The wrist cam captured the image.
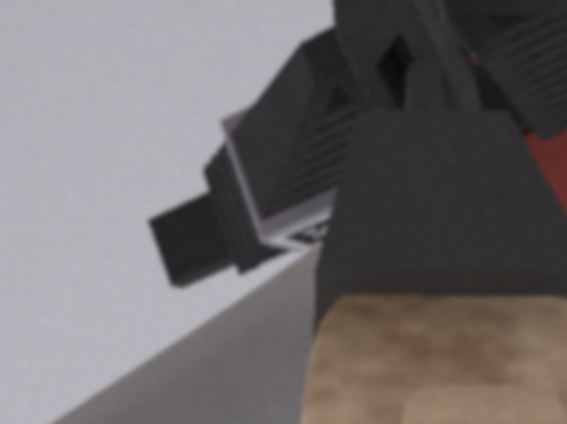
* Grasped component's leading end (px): (418, 111)
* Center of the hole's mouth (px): (415, 101)
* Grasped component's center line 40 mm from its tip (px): (438, 390)
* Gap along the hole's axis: 0.2 cm
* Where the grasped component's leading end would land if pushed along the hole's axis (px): (416, 99)
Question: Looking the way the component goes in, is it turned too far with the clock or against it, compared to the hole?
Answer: With it
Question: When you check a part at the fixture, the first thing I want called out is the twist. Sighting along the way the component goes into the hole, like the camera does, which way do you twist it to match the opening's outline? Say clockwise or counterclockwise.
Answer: counterclockwise
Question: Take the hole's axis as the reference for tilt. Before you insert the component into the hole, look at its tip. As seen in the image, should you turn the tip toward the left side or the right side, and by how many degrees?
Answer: The left side, 2 degrees
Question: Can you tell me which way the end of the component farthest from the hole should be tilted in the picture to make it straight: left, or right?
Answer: Right
